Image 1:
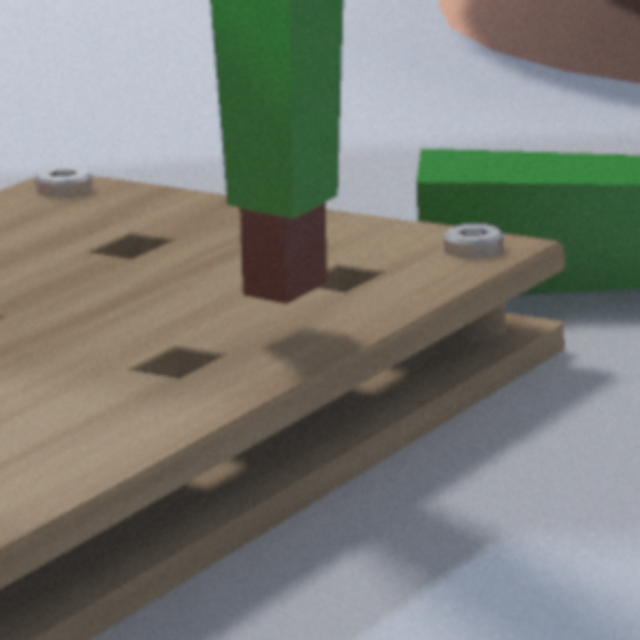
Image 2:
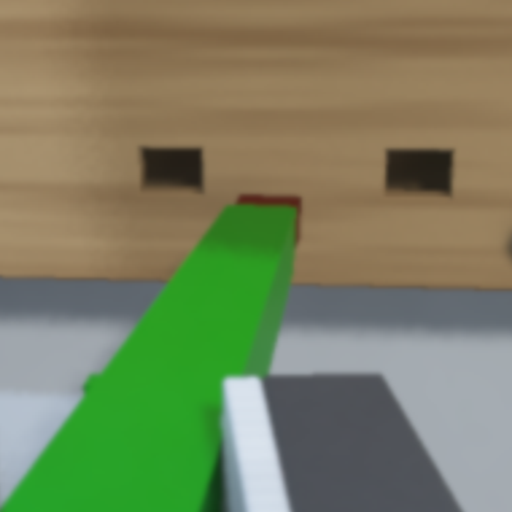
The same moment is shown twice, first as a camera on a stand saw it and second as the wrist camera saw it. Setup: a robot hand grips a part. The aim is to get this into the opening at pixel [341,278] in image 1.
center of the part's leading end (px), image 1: (285, 289)

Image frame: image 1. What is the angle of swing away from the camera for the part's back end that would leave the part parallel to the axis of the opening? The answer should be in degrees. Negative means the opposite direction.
2
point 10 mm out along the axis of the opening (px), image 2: (414, 200)
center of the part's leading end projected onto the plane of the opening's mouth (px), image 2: (274, 206)
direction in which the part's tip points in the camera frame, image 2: [0.24, -0.44, 0.87]

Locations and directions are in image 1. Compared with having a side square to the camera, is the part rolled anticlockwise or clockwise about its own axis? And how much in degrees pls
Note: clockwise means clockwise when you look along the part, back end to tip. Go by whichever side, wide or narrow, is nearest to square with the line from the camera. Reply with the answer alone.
clockwise, 34°
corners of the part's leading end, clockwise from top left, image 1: (242, 296), (284, 274), (327, 283), (286, 305)
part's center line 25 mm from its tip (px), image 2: (230, 303)
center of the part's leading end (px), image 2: (270, 214)
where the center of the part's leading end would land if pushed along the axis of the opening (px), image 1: (287, 330)
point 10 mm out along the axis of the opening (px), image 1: (336, 157)
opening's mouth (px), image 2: (417, 173)
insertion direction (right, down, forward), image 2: [0.22, -0.40, 0.89]
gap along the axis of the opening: 3.2 mm
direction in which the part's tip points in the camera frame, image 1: [-0.02, 0.91, 0.42]

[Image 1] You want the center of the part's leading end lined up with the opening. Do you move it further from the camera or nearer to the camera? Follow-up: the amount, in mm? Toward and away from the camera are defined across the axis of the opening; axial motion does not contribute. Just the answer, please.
further, 13.0 mm

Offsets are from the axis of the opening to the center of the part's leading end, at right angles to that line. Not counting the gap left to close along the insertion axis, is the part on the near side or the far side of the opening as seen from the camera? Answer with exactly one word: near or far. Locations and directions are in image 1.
near
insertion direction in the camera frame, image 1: [0.01, 0.92, 0.38]
